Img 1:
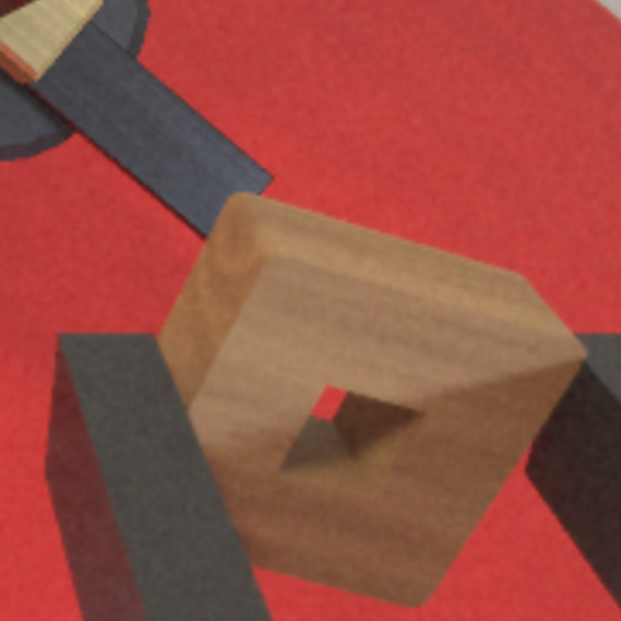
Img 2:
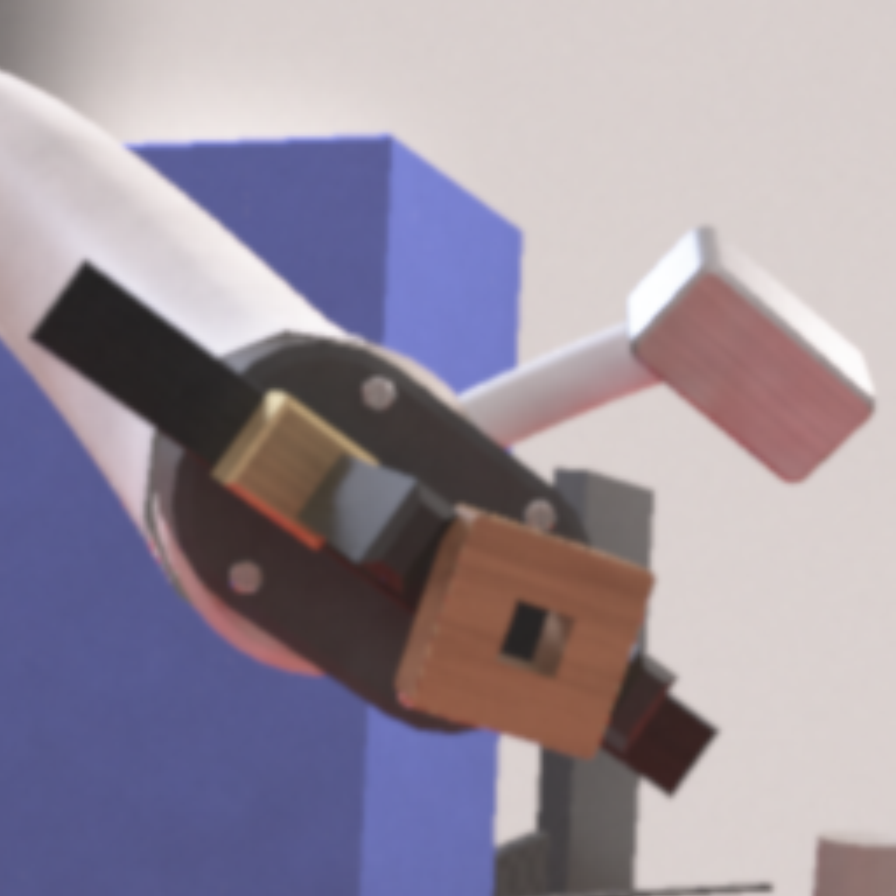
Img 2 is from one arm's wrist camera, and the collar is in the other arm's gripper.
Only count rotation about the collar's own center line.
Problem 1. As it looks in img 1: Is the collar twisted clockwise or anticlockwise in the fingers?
Clockwise
